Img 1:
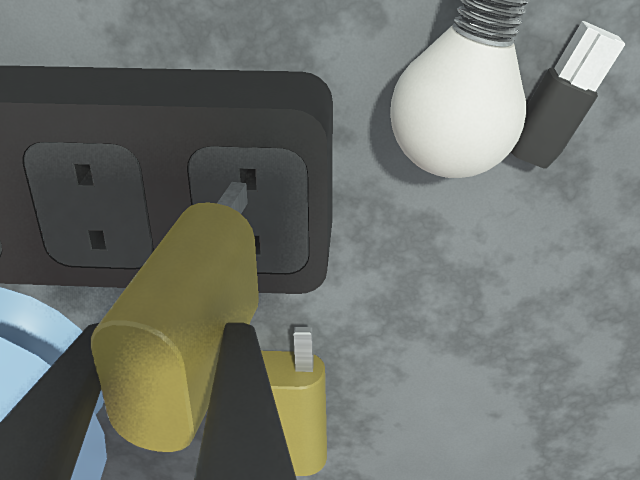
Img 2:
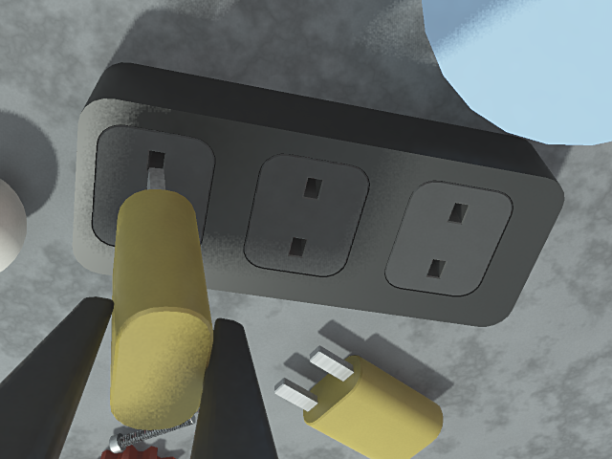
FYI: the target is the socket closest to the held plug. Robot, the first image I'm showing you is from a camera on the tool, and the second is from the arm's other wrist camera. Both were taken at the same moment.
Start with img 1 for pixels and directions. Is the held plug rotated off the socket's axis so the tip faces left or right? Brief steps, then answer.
Tip at x=243, y=226
50 mm back along its center line: x=173, y=341
If it were straight, that would be at x=208, y=343
The difference has a component of 34.3 px left
At about 4.51 px/mm, that's 34.3 / 4.51 = 7.6 mm
Its tail end leans asin(7.6 / 50) = 9° that way, so its tip points right
Answer: Right

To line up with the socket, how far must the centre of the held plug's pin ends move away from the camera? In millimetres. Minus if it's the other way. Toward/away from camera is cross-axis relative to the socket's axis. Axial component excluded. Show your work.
Img 1: tip at x=243, y=226, socket at x=250, y=213
Img 2: tip at x=151, y=209, socket at x=152, y=194
Let g be the gap along the axis, d the offset away from img 1's camera, and s the offset to the right in img 1
s ≈ -1.0 mm
In img 1 it looks 3.8 mm out along the axis: 0.53 g + 0.85 d = 3.8
In img 2 it looks 4.3 mm out along the axis: 0.52 g - 0.84 d - 0.16 s = 4.3
Solving: g = 7.6 mm, d = -0.2 mm
Answer: 0.2

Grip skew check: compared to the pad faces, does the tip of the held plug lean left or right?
Right

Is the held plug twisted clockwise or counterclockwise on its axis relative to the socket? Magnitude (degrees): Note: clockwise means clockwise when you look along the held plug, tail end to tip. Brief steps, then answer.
Across its tip, its midline runs from x=236, y=225 to x=249, y=226
Matched to the socket, that would run from x=236, y=225 to x=249, y=226
So it's rolled about 0°
Answer: 0°

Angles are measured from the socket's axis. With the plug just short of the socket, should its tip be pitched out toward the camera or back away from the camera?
Back away from the camera

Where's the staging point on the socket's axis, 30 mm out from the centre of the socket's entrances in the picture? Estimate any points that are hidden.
x=232, y=273

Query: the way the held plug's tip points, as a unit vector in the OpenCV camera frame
[0.22, -0.54, 0.81]

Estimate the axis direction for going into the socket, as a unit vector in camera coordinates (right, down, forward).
[0.06, -0.55, 0.84]

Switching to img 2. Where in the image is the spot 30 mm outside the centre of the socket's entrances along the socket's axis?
x=136, y=251

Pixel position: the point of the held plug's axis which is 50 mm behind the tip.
x=158, y=324

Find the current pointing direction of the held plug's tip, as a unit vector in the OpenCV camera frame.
[-0.22, -0.56, 0.80]

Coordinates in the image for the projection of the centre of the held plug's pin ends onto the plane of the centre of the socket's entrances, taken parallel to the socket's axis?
x=154, y=196

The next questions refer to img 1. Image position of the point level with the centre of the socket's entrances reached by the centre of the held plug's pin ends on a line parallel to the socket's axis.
x=247, y=212
